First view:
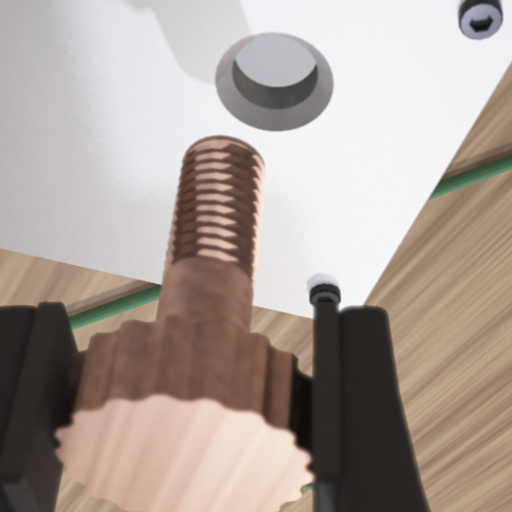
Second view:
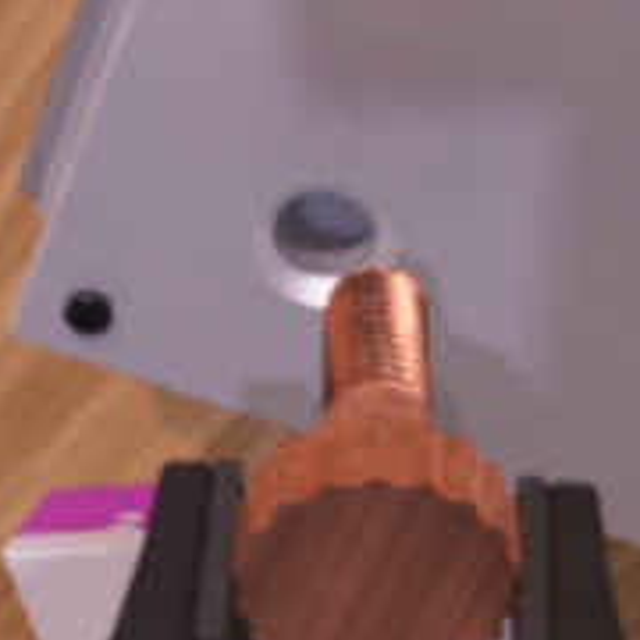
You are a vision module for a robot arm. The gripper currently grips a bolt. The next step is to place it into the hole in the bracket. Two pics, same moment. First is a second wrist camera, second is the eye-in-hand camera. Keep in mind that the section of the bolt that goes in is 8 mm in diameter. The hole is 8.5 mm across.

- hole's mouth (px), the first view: (274, 84)
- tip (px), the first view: (224, 165)
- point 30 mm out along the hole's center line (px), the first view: (264, 327)
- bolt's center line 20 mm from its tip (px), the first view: (201, 338)
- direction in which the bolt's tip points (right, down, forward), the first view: [0.04, -0.84, 0.54]
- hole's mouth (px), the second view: (323, 246)
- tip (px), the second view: (375, 306)
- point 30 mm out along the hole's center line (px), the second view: (300, 493)
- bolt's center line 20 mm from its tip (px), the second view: (376, 473)
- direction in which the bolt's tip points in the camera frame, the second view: [-0.05, -0.67, 0.74]
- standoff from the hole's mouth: 9.6 mm
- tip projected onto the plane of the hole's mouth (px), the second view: (380, 233)
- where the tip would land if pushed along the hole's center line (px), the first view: (230, 98)

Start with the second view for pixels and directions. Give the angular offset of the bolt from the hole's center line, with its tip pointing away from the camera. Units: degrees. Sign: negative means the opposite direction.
1

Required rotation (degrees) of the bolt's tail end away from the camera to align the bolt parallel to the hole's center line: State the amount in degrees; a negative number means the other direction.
1

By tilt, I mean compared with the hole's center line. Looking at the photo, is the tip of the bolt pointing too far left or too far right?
It's pointing too far left.

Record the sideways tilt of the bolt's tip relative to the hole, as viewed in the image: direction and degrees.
Left, 2°

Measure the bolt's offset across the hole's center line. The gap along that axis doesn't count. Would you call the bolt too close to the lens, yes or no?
Yes

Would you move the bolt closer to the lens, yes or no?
No

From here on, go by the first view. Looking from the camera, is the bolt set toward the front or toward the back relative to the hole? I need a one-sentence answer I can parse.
It is set toward the back.

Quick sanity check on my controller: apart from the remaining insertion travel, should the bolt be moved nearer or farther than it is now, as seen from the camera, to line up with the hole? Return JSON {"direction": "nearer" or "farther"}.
{"direction": "nearer"}
